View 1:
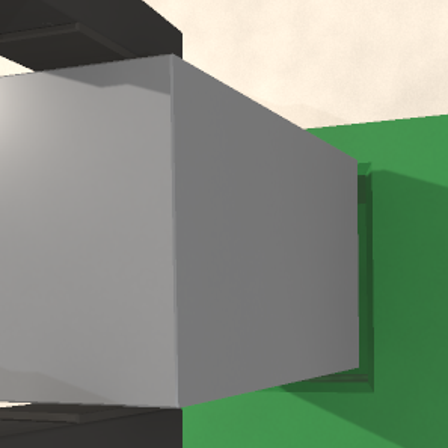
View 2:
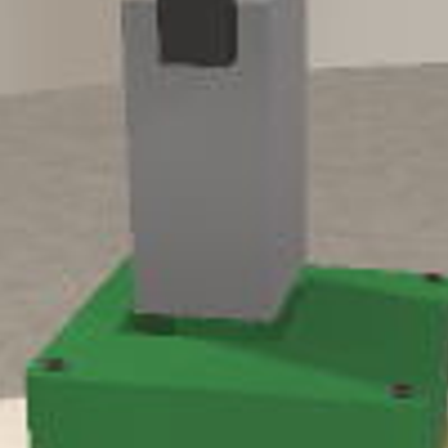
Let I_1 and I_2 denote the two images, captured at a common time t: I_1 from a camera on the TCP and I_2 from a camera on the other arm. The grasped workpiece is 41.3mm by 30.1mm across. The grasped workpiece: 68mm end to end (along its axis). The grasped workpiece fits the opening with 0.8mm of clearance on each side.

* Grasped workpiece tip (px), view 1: (289, 266)
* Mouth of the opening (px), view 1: (291, 280)
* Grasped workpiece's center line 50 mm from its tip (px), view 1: (151, 248)
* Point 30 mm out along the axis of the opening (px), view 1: (223, 269)
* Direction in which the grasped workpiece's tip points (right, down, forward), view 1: [0.32, -0.03, 0.95]
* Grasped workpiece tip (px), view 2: (224, 285)
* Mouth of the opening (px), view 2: (218, 302)
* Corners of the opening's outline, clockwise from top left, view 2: (173, 269), (304, 277), (270, 340), (124, 330)
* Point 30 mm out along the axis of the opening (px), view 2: (217, 173)
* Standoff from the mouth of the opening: 3.2 mm
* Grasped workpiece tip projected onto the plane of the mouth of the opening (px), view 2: (224, 298)
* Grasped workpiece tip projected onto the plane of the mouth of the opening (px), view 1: (295, 267)
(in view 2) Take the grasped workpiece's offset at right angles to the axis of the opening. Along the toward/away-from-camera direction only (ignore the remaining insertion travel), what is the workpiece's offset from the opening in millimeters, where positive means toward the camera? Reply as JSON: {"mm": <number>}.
{"mm": -2.5}
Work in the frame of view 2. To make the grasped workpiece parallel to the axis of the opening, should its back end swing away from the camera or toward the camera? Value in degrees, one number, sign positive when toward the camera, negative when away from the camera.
-1.6
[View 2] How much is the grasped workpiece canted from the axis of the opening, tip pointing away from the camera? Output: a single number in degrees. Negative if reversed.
+1.6
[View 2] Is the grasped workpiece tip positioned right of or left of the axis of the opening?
Right
